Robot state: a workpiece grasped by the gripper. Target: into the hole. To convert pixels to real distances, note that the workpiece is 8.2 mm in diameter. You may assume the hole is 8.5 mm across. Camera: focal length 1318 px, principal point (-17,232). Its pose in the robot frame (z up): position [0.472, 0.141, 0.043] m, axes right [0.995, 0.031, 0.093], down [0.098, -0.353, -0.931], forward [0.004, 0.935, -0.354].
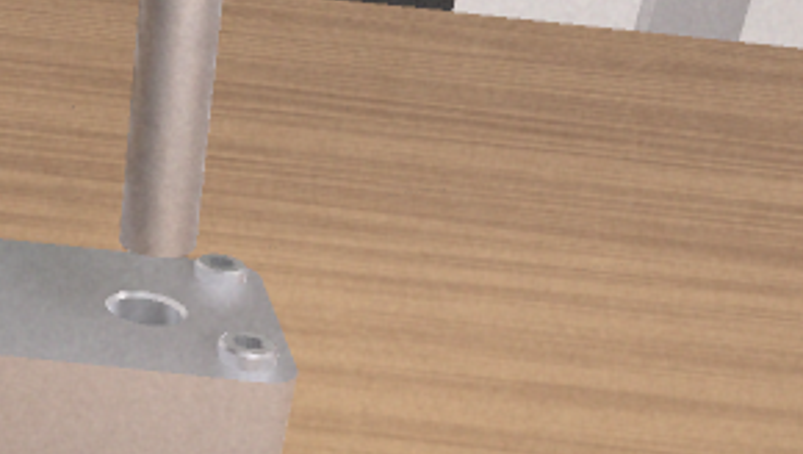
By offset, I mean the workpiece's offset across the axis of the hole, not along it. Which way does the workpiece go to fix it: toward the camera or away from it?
Away from the camera, 11.5 mm.
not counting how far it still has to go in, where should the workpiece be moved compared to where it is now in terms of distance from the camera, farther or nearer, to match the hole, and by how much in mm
farther, 11.5 mm
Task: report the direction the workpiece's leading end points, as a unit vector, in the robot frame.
[0.06, 0.04, -1.00]
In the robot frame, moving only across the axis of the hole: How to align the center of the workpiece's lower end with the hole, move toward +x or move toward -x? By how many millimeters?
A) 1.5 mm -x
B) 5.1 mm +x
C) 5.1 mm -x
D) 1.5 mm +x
D
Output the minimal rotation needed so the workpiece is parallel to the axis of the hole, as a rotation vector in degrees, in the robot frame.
[-2, 3, 0]
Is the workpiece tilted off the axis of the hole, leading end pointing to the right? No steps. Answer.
Yes
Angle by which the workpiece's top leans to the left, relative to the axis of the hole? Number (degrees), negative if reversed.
3
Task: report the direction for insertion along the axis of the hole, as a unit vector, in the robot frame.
[0.00, 0.00, -1.00]
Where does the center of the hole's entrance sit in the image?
(146,308)
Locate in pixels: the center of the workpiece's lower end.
(156,249)
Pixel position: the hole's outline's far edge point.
(148,294)
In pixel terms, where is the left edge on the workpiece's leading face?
(126,245)
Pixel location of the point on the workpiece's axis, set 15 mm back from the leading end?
(169,115)
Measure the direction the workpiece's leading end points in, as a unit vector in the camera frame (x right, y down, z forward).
[-0.04, 0.92, 0.39]
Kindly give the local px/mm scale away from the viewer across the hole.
3.3
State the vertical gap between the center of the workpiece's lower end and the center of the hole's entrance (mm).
11.9
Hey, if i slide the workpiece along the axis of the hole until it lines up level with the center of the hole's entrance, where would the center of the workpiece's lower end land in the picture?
(141,348)
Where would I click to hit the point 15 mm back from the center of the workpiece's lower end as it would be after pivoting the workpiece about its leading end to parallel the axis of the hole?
(177,114)
